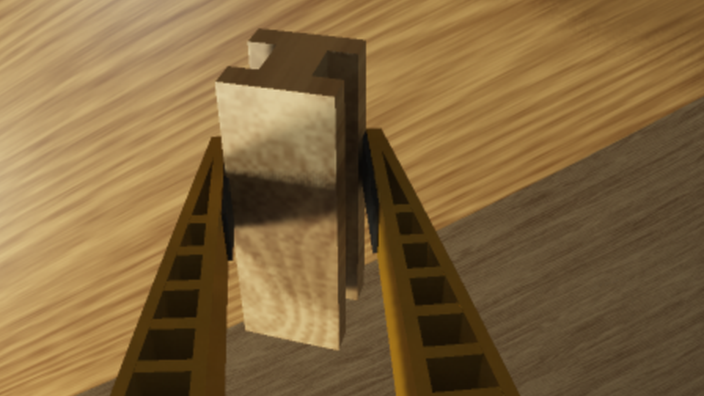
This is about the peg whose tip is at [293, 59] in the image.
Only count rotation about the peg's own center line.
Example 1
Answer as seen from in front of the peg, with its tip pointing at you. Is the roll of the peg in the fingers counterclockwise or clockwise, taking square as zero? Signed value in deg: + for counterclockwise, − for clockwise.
-20
